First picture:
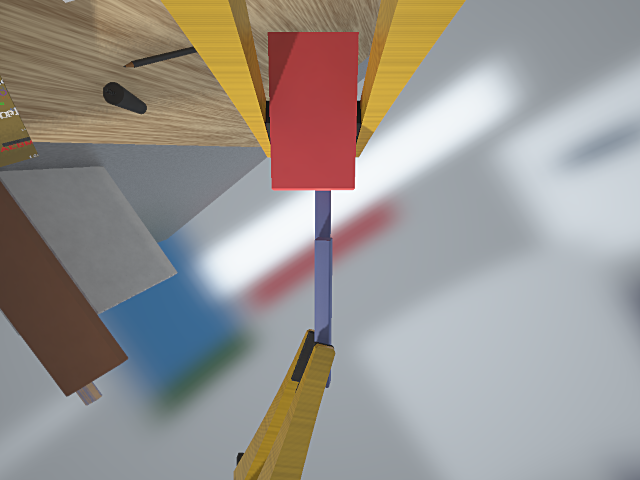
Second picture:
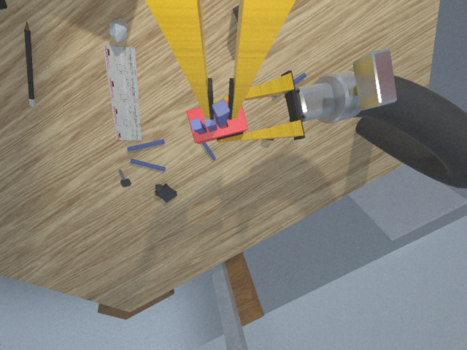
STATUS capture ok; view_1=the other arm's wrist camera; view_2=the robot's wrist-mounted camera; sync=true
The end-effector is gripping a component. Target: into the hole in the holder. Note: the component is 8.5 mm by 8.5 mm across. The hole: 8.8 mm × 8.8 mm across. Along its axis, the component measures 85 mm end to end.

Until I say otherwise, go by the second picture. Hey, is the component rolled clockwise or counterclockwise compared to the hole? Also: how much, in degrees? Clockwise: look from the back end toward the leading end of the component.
Can't tell exactly from this view: somewhere between 8° counterclockwise and 38° counterclockwise. A closer look or another angle would help.
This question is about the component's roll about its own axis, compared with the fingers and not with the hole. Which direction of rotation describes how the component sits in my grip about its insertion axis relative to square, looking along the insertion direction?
Counterclockwise
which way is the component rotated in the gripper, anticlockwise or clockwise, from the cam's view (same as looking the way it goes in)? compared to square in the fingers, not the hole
anticlockwise
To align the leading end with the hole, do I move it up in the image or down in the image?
up
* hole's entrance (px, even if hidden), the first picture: (323, 189)
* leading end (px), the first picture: (323, 238)
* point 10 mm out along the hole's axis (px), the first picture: (323, 209)
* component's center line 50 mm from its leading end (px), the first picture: (323, 326)
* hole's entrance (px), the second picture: (223, 123)
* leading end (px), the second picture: (221, 122)
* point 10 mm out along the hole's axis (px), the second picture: (223, 123)
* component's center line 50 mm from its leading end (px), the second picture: (221, 115)
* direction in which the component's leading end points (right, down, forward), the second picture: [-0.03, -0.13, 0.99]
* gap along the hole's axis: 26 mm
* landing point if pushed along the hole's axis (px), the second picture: (221, 124)
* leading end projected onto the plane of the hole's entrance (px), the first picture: (324, 189)
